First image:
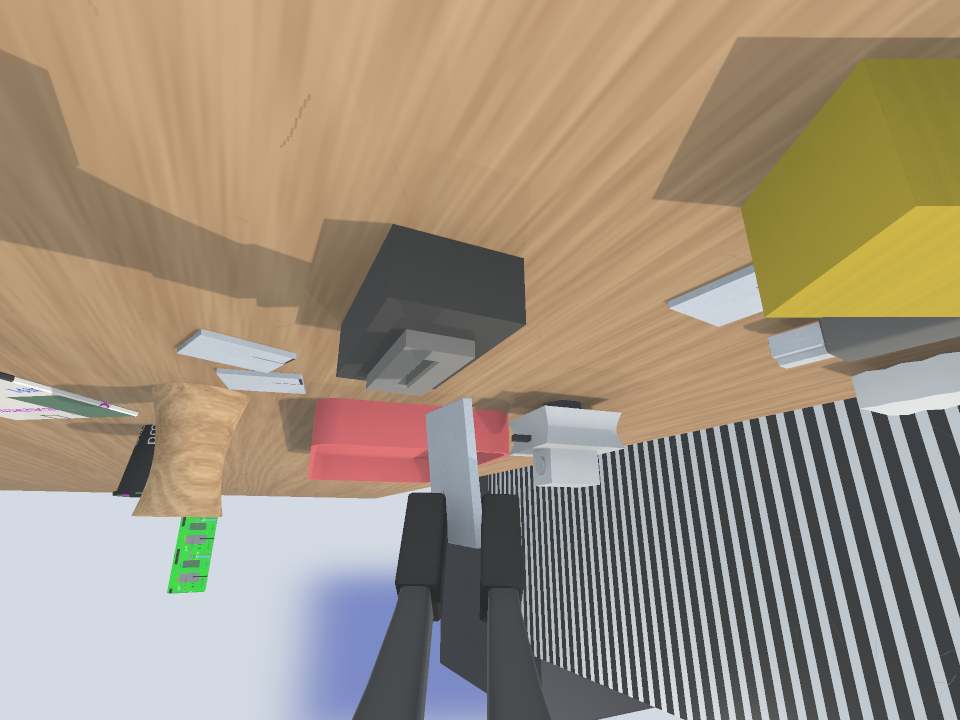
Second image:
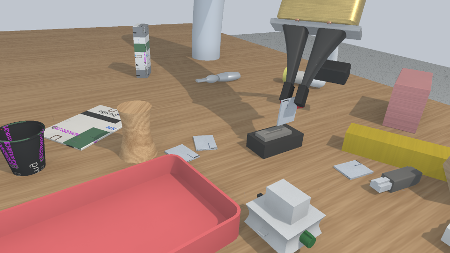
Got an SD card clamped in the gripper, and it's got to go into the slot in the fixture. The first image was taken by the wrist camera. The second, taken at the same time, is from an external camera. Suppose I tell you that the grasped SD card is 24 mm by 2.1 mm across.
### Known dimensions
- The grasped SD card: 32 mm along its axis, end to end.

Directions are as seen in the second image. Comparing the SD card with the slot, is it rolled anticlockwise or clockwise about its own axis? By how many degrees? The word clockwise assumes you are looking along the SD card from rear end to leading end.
1° clockwise
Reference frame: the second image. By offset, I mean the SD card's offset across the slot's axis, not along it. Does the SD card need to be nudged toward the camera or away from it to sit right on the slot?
Toward it
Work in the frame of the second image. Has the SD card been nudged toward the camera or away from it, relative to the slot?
Away from it
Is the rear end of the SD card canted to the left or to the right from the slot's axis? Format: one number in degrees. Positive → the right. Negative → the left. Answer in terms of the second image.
3
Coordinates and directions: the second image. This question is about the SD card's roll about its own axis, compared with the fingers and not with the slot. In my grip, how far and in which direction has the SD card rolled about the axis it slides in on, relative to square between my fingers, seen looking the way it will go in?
27° clockwise
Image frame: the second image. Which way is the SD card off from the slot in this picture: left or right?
right
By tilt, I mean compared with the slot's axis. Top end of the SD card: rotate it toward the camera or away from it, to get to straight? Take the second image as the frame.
Away
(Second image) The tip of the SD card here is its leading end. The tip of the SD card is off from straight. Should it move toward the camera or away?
toward
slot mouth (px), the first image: [414, 375]
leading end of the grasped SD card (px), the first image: [446, 406]
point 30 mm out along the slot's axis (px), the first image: [409, 491]
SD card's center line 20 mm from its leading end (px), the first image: [453, 489]
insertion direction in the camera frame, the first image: [0.00, -0.94, 0.33]
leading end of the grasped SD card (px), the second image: [285, 123]
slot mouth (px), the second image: [273, 131]
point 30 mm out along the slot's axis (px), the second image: [277, 107]
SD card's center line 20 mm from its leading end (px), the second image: [288, 107]
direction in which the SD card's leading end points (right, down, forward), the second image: [-0.07, 0.83, 0.56]
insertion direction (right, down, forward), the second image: [-0.04, 0.90, 0.44]
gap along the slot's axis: 10 mm
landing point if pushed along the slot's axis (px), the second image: [283, 131]
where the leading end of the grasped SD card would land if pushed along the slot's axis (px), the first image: [447, 366]
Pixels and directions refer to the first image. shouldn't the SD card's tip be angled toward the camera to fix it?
no
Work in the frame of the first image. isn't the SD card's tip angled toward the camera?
yes
